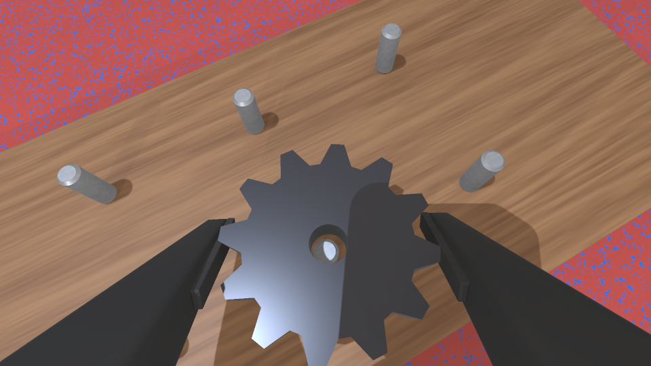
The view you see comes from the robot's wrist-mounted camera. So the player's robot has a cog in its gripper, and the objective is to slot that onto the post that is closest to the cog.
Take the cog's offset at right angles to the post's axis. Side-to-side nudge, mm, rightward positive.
-0.6 mm

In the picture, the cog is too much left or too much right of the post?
Too much right

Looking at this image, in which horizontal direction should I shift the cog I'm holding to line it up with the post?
To the left.
